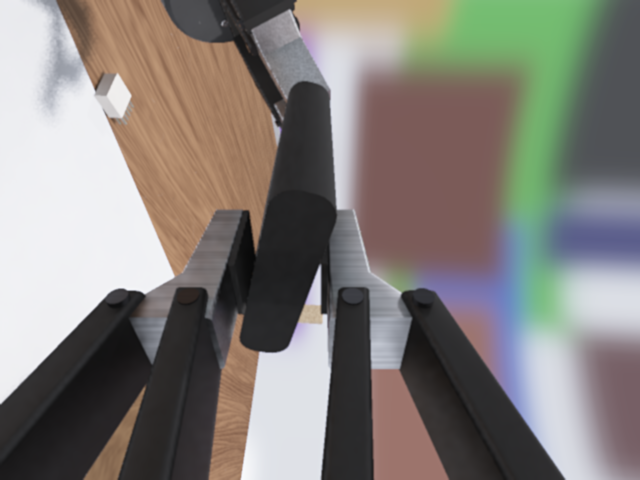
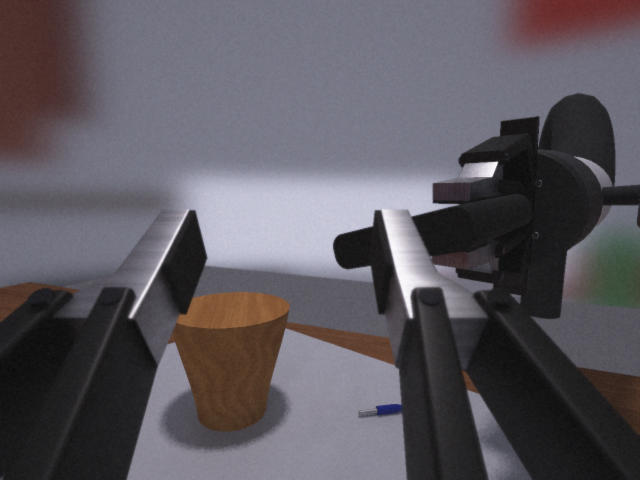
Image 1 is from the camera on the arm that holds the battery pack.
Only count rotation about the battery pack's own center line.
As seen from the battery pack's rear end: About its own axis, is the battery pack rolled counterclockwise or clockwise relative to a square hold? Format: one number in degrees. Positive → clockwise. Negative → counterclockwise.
15

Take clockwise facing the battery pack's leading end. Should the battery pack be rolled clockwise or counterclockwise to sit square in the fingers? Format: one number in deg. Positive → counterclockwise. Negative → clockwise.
-15

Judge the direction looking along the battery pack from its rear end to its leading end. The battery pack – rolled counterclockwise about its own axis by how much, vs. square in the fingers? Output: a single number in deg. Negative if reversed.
-15
